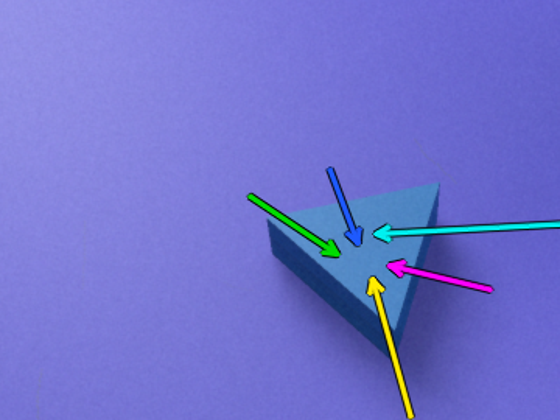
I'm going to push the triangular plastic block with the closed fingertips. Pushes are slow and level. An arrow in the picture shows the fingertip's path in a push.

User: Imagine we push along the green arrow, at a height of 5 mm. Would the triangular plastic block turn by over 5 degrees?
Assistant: Yes.
